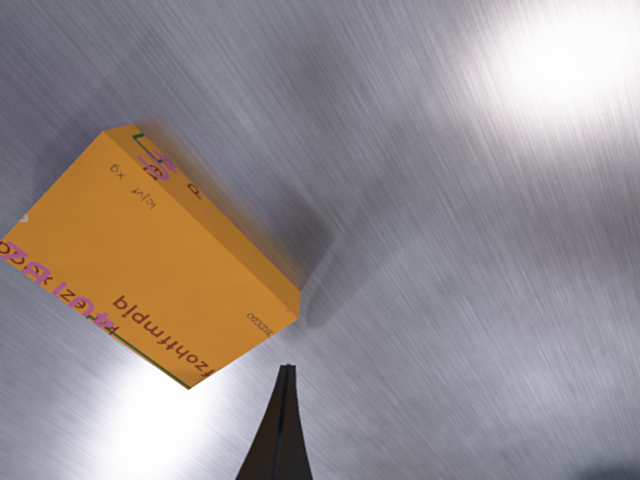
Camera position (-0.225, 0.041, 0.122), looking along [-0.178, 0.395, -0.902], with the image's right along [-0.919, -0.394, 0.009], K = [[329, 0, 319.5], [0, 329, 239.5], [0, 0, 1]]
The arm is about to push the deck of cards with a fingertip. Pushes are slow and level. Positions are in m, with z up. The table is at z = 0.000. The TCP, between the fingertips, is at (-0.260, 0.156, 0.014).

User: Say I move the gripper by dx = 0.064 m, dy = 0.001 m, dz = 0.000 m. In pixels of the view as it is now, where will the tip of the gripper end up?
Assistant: (145, 332)

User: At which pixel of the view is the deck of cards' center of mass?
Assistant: (164, 273)

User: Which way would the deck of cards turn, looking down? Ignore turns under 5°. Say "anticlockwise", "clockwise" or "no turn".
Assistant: clockwise
